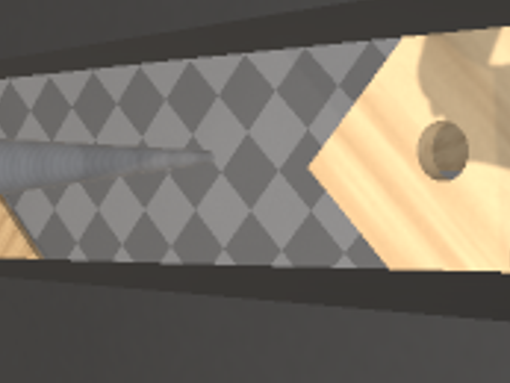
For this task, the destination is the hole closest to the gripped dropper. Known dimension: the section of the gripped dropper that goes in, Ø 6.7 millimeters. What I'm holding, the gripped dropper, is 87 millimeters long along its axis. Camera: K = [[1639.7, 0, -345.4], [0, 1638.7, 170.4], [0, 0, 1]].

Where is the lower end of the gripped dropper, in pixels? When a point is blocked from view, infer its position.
[209, 157]
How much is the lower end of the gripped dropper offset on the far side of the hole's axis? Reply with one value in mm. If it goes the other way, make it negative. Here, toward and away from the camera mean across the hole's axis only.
0.6
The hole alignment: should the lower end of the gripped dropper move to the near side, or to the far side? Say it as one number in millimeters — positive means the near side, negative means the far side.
0.6
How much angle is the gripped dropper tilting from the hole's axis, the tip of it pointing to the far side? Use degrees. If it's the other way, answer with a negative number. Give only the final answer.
3.2
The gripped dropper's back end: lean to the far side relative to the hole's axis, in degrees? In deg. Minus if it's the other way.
-3.2
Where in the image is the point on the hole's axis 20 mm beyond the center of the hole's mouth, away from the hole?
[314, 155]
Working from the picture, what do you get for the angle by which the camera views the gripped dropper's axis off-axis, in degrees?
44.3 degrees
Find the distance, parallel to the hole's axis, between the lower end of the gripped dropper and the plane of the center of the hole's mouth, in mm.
34.6 mm
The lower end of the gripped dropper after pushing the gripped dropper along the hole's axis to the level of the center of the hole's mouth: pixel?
[438, 148]
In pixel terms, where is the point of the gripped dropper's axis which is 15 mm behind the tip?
[104, 161]
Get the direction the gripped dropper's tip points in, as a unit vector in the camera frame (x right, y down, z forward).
[0.89, -0.04, 0.45]
